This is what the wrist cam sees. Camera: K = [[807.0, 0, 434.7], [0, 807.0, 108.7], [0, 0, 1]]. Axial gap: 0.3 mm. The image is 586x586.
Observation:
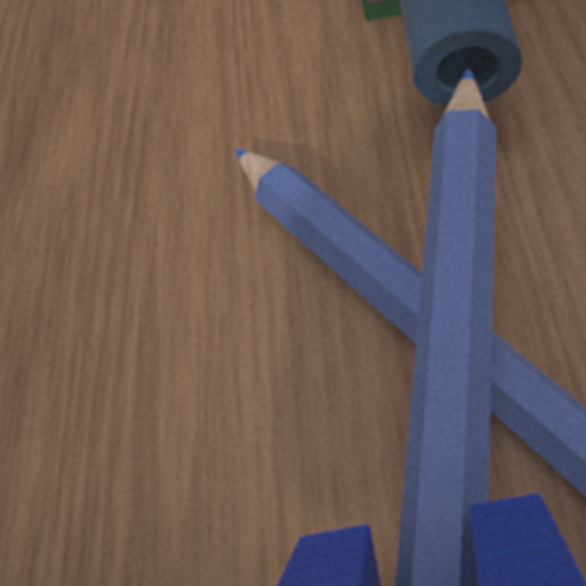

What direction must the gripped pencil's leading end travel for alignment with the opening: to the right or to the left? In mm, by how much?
0.0 mm
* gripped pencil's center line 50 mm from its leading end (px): [454, 323]
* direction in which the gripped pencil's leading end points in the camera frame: [0.07, -0.74, 0.66]
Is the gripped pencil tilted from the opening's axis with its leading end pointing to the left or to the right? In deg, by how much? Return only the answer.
right, 12°
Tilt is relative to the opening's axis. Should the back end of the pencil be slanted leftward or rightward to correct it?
It should be slanted rightward.
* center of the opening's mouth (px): [468, 71]
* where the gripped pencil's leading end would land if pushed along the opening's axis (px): [468, 70]
